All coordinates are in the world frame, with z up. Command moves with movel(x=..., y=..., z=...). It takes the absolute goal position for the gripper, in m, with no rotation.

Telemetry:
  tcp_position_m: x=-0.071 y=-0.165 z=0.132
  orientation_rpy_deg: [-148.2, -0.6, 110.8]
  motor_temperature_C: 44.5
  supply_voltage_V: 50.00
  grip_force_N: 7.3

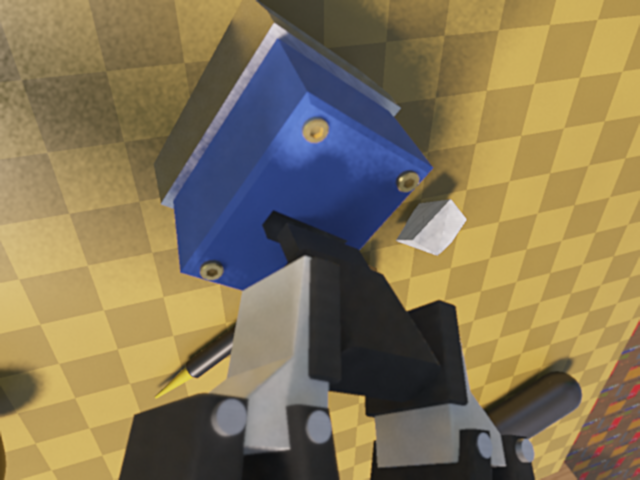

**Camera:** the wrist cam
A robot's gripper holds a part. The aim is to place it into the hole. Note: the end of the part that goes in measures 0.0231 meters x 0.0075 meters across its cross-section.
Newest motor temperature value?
44.5 C
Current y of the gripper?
-0.165
